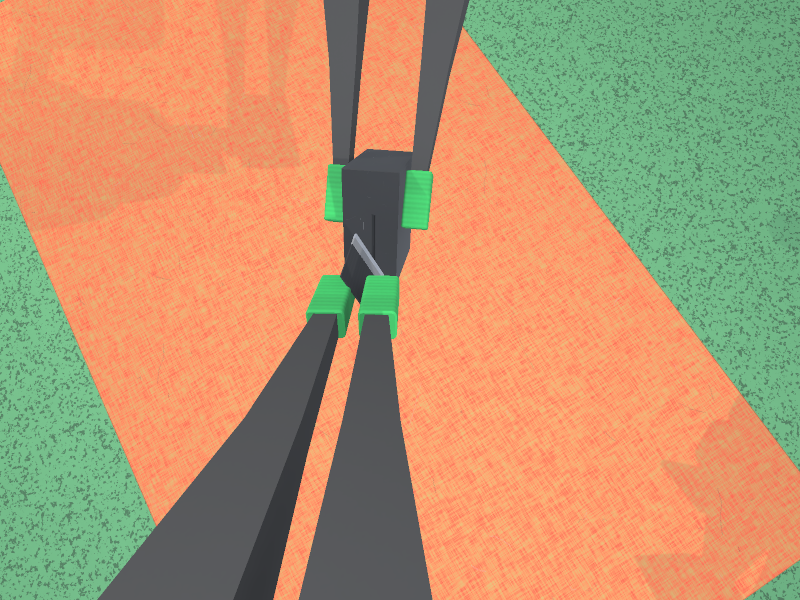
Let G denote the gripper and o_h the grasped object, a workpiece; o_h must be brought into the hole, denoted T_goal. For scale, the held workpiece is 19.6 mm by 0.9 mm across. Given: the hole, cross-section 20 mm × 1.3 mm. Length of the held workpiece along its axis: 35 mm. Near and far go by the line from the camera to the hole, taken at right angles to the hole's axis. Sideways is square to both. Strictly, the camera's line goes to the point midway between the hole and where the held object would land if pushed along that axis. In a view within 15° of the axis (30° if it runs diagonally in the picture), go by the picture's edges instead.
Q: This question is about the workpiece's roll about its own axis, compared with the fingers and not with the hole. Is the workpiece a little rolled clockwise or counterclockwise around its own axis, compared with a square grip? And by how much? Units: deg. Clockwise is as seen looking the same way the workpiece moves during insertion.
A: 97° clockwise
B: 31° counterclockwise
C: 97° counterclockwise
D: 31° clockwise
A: B

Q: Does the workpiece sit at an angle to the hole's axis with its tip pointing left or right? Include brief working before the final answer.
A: Tip at (369,255)
30 mm back along its center line: (360,292)
If it were straight, that would be at (348,292)
The difference has a component of 11.0 px right
At about 3.18 px/mm, that's 11.0 / 3.18 = 3.5 mm
Its tail end leans asin(3.5 / 30) = 7° that way, so its tip points left
So: left

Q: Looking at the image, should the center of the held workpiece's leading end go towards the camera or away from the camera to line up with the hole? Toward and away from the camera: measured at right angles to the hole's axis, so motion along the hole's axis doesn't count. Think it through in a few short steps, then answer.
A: Tip at (369,255), hole at (373,239)
Gap along the axis ≈ 9.4 mm
Pushed straight in, it lands at (374,245)
Its miss has a component of 4.2 px away from the camera
Scale that way ≈ 2.29 px/mm
Offset = 4.2 / 2.29 = 1.8 mm
So: towards

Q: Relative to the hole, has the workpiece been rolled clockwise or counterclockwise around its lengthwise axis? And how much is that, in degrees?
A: counterclockwise, 33°
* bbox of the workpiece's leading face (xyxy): [354, 233, 384, 275]
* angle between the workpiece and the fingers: 0°
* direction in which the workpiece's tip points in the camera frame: [0.03, -0.49, 0.87]
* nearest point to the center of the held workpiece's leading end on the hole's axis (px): (367,248)
